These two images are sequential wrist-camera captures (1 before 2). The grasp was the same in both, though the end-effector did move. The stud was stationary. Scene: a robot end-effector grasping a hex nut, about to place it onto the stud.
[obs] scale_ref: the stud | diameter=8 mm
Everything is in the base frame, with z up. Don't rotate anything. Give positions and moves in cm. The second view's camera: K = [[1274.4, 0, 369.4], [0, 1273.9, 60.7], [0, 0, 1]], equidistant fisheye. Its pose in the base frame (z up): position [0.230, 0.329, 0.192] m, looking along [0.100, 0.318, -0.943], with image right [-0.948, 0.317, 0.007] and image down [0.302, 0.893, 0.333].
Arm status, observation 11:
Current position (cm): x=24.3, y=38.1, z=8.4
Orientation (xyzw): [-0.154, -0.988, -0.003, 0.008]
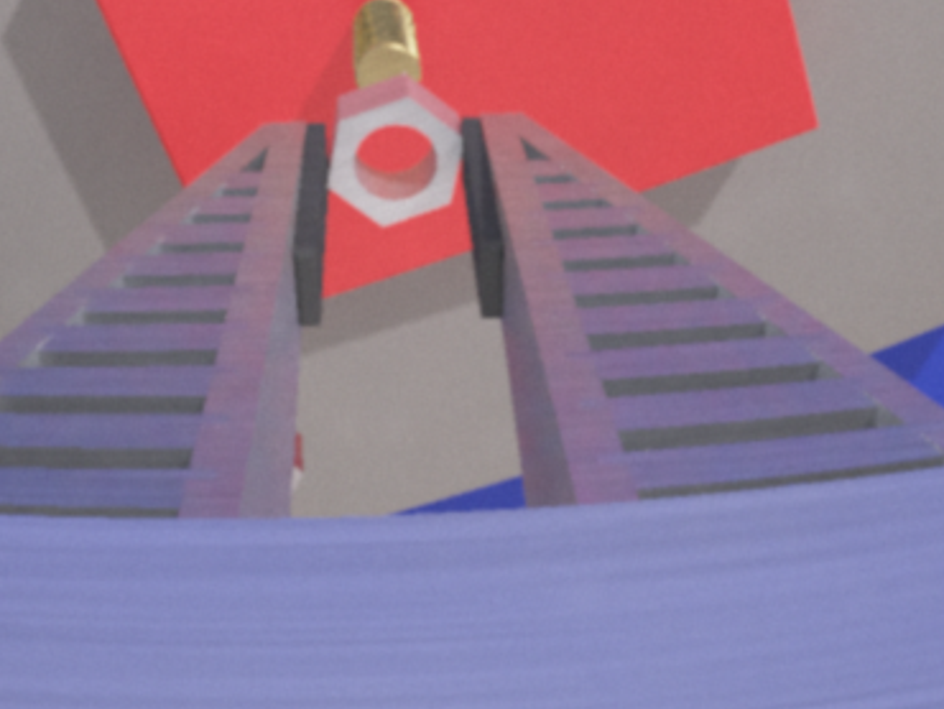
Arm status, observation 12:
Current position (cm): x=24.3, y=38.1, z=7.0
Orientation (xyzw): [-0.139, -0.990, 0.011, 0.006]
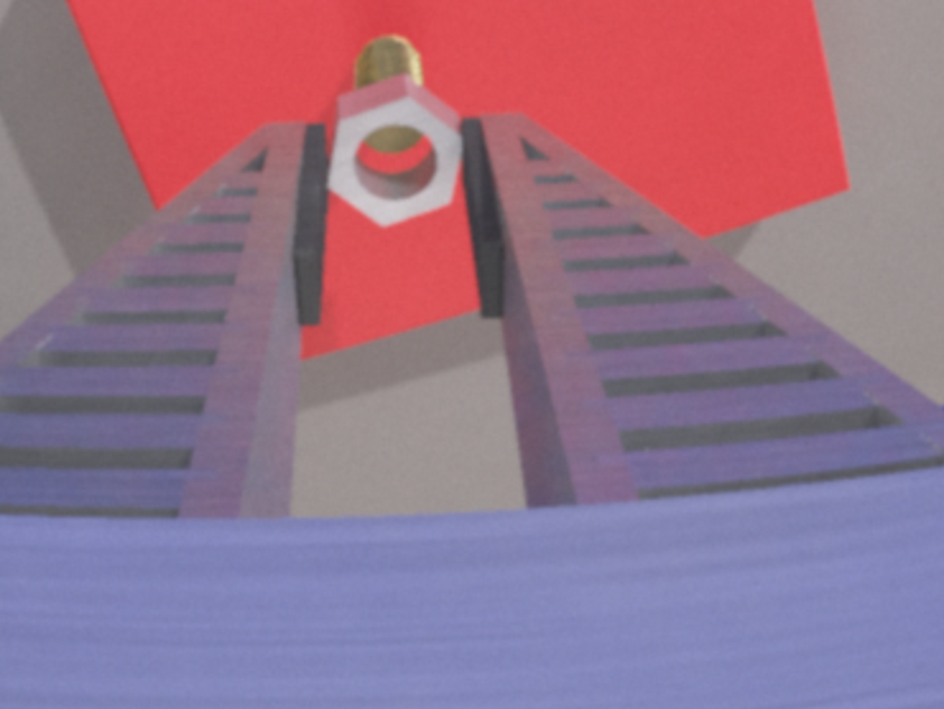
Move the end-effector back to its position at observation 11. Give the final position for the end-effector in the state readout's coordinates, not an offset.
x=24.3, y=38.1, z=8.4

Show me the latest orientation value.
[-0.139, -0.990, 0.011, 0.006]
